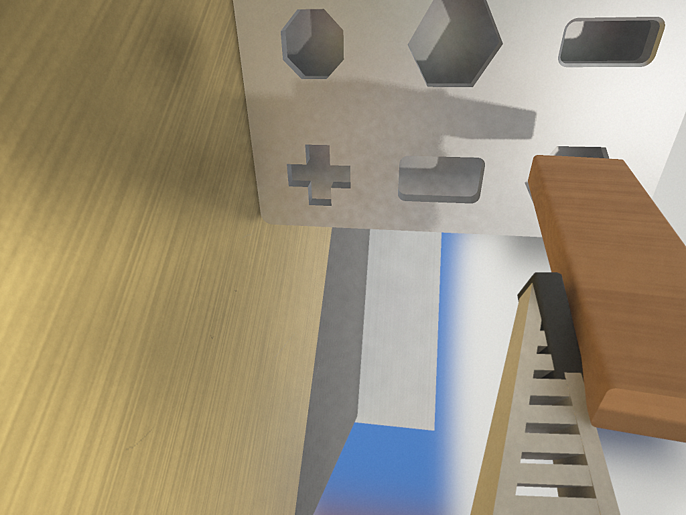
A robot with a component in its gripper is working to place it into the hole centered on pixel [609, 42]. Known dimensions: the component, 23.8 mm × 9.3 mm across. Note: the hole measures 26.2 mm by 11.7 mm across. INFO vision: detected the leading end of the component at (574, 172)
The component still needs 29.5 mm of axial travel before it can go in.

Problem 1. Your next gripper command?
Tilt the component's tail end 5° right and 4° up in the image, pivoting on its tip. Shift the component 1.08 cm right and 3.09 cm up in the image. Then slide it straight in.
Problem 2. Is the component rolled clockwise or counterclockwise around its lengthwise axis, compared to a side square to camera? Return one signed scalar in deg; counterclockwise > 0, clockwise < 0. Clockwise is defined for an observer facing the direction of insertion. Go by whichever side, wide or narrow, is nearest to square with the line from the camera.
-34
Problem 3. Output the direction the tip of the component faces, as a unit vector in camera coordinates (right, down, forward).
[0.23, -0.58, 0.78]
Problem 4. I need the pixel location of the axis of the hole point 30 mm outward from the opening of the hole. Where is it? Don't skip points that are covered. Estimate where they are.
(657, 55)
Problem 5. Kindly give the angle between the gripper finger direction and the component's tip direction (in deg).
27°
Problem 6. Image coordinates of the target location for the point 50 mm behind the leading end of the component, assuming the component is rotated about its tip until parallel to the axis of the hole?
(658, 265)
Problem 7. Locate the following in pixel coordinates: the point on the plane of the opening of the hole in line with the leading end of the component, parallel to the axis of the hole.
(547, 141)
